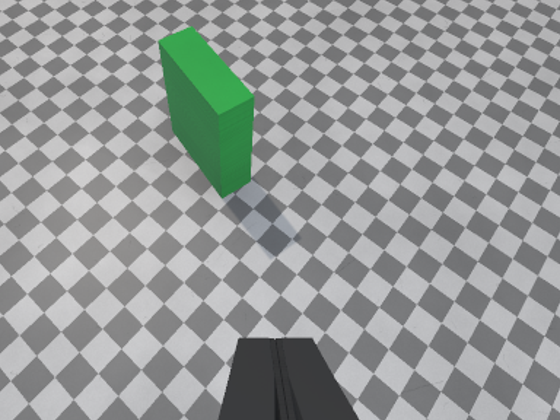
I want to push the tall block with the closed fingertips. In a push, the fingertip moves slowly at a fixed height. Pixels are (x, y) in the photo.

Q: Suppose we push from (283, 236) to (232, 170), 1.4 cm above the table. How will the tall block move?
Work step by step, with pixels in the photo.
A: In the photo, it goes mostly up.
The center of mass is at (207, 116). Projected to the push's height, it's at (209, 143).
The push's line passes through the center of mass.
Pushing up, through the center of mass, slides it with almost no turn.
Answer: It slides along with almost no turn.
